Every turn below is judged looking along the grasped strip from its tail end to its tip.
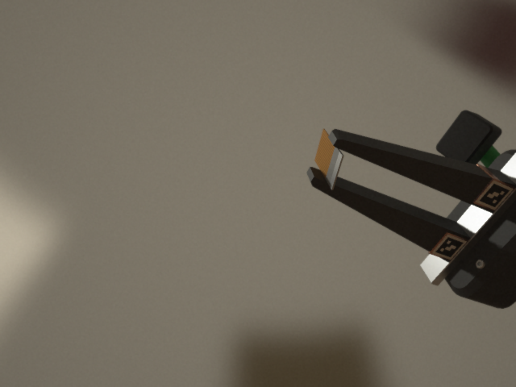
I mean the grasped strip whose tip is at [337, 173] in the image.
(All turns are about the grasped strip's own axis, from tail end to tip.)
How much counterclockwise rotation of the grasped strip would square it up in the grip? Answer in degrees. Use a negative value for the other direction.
16
